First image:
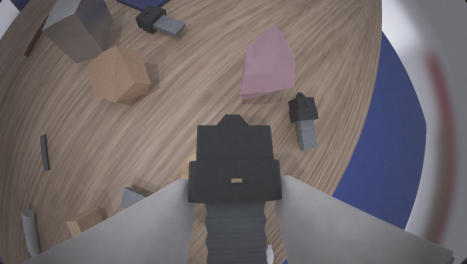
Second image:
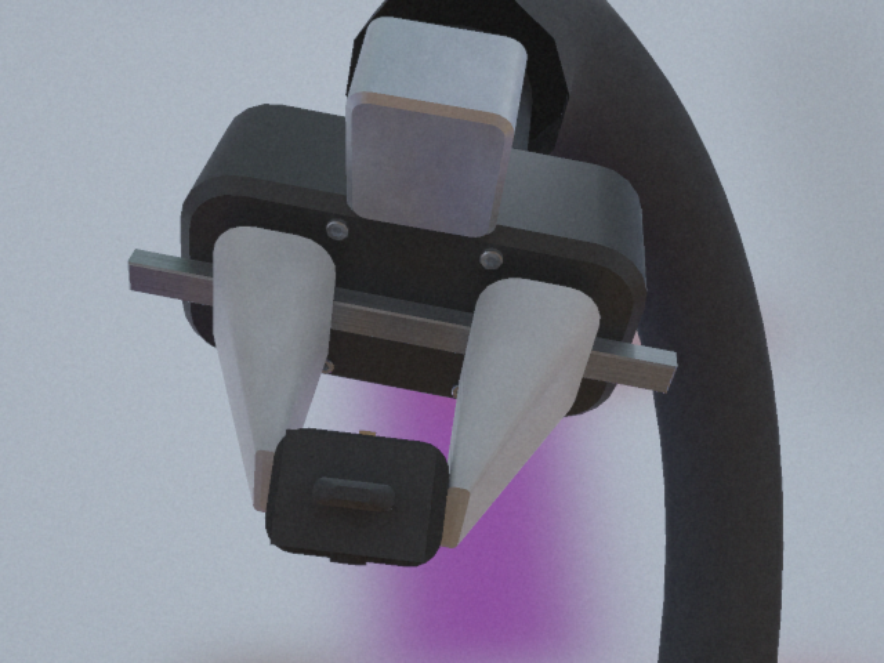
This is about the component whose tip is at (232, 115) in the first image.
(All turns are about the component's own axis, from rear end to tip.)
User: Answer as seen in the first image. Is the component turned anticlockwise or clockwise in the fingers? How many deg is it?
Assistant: 4° clockwise
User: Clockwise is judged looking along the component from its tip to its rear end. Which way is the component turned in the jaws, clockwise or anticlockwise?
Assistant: Anticlockwise
